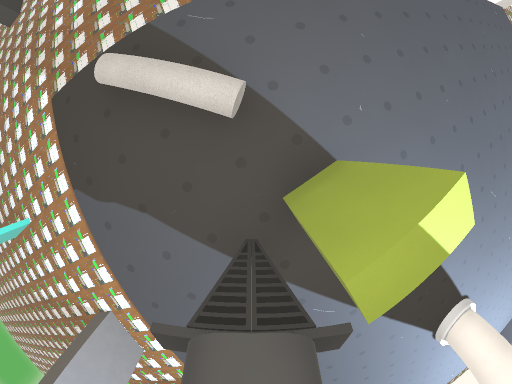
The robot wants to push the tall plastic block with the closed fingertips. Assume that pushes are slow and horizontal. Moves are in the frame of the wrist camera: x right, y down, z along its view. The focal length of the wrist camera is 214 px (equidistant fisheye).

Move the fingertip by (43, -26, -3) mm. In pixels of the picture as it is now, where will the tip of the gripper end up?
(308, 212)

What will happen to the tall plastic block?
It slides, and turns counterclockwise by about 20° (seen from above).
